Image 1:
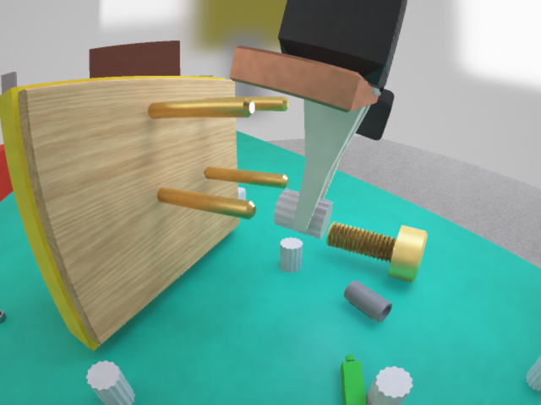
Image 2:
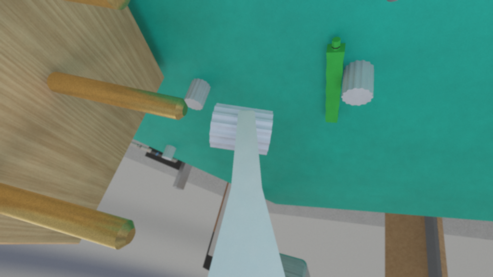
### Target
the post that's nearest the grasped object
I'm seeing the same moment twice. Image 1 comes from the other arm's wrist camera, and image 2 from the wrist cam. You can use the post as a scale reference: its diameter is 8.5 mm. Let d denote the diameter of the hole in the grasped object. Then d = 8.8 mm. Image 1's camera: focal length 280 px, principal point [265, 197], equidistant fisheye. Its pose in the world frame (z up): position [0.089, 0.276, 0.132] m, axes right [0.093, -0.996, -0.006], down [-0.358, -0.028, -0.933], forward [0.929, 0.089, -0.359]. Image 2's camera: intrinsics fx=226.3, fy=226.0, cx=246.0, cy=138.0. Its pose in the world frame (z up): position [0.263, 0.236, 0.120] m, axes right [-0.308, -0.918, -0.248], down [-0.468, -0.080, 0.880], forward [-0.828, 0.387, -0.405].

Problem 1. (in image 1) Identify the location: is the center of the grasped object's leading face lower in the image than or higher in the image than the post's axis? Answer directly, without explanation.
Higher

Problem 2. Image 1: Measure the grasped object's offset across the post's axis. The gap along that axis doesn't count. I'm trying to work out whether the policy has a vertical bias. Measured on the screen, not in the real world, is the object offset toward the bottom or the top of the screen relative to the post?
Top

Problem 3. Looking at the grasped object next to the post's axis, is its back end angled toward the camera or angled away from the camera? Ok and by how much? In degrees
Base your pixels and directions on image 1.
Toward, 1°

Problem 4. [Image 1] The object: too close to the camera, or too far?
Too close

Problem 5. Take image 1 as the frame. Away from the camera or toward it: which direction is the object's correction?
Away from the camera.

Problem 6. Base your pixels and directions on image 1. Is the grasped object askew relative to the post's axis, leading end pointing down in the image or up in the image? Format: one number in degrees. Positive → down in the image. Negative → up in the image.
-8

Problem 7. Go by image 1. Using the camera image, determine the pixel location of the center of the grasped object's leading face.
[281, 207]

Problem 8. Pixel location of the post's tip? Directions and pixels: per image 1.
[254, 211]

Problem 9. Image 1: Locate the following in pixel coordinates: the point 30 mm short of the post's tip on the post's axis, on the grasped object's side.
[319, 222]

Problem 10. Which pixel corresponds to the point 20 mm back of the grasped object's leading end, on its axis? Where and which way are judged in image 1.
[325, 220]

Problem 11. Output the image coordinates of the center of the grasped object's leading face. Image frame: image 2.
[214, 125]

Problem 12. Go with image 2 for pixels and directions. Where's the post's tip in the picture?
[185, 110]

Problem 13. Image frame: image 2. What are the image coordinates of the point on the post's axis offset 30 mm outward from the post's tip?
[261, 126]

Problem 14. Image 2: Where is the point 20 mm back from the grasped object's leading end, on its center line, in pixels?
[268, 133]

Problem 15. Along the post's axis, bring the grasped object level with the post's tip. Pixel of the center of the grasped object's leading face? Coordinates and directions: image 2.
[180, 117]

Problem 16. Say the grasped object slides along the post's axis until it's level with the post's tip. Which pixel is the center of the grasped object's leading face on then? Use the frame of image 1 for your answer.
[254, 202]
